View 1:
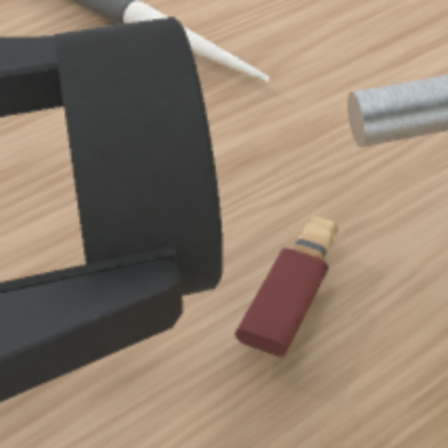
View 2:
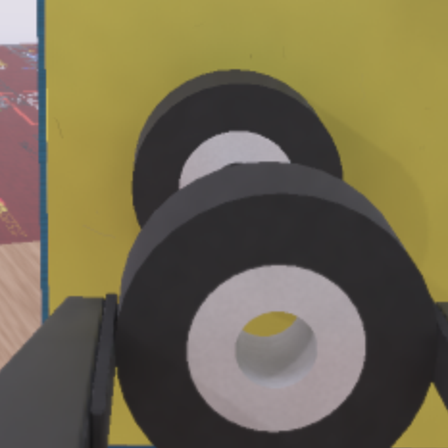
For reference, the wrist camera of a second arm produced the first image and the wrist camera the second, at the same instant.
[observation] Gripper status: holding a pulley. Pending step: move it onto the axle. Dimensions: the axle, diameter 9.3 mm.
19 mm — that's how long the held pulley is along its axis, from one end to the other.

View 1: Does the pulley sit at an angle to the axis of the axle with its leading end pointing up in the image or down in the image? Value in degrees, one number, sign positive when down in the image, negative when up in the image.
0.0
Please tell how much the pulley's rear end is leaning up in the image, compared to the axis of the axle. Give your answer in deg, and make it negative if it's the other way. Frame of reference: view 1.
0.0
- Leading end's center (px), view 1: (196, 149)
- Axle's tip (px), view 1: (356, 119)
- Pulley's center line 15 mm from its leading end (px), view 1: (98, 167)
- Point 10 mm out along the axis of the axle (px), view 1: (297, 130)
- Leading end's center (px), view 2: (264, 301)
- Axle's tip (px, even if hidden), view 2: (252, 248)
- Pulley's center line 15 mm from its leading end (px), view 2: (273, 339)
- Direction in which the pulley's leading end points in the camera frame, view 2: [-0.01, -0.29, 0.96]
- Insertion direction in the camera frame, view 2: [-0.01, -0.29, 0.96]
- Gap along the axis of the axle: 26.4 mm
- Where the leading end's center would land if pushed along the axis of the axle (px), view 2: (252, 248)
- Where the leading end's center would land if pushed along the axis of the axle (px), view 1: (356, 119)
